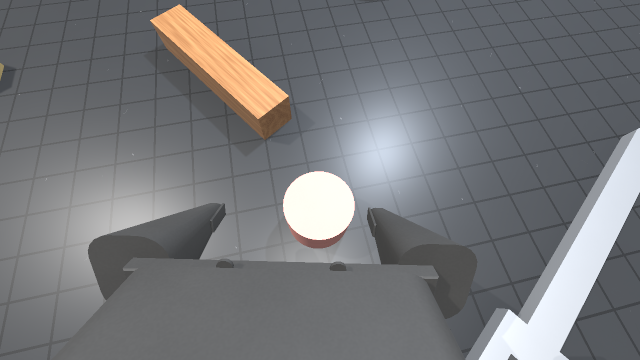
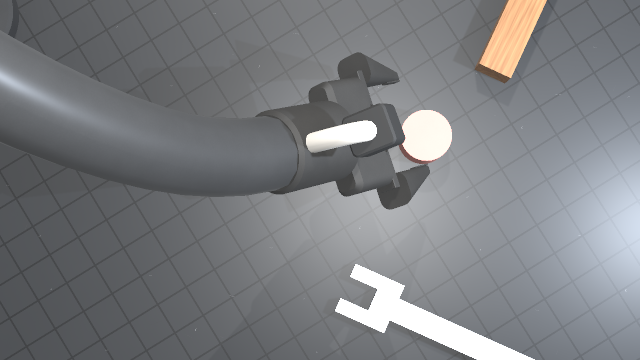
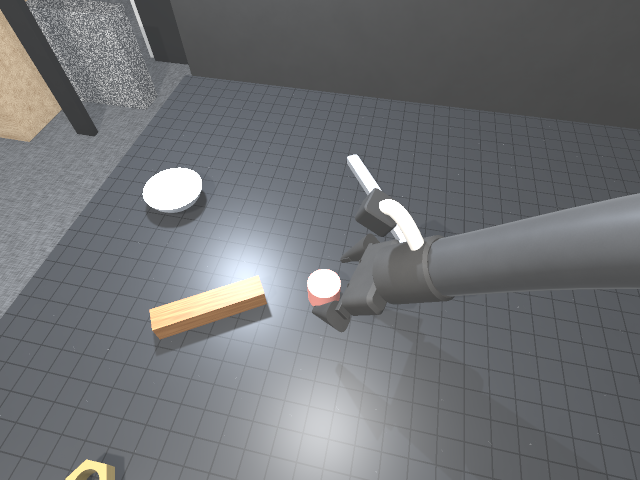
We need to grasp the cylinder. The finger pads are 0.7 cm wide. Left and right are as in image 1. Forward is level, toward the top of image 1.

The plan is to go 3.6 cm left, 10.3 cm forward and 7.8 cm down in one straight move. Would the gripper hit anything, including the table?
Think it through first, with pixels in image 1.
Path of the gripper's tip: (296, 210) to (265, 125)
Height above the table: 5.8 cm to -2.0 cm
After 4.0 cm, a finger hits the cylinder at (340, 179).
Answer: Yes
